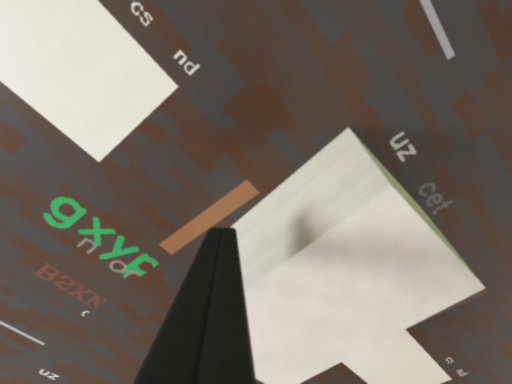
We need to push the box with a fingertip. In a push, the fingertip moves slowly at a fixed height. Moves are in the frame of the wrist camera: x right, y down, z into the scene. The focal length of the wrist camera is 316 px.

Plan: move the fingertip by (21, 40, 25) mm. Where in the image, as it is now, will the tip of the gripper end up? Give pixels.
(270, 305)

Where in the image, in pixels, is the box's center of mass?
(313, 268)

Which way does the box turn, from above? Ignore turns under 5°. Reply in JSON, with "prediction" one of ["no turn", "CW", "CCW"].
{"prediction": "CCW"}

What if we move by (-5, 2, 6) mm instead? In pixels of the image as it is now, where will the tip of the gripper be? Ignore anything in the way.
(212, 233)

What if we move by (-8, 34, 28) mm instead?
(212, 292)

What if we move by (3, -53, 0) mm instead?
(230, 103)

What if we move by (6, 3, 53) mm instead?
(241, 225)

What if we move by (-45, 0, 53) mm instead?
(155, 219)

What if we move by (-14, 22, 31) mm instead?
(201, 265)
